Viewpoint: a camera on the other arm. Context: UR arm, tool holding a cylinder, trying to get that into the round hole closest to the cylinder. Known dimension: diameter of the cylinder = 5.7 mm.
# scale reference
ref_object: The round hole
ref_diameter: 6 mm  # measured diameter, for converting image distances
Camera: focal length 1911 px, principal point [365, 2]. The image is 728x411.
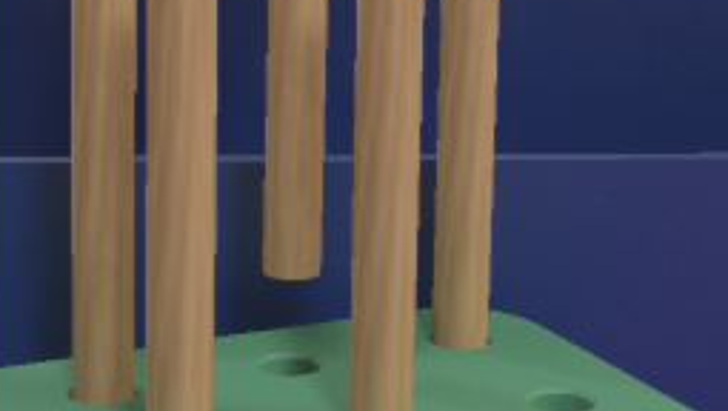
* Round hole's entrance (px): [289, 364]
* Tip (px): [291, 272]
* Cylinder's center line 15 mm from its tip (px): [295, 124]
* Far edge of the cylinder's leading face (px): [291, 264]
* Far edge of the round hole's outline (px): [289, 354]
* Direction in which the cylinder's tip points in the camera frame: [-0.03, 0.99, 0.12]
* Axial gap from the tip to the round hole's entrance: 8.5 mm
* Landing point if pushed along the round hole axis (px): [290, 354]
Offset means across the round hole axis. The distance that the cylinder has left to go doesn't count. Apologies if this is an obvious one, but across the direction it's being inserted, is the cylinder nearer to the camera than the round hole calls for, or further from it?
further
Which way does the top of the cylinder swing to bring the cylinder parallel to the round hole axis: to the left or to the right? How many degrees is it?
0 degrees
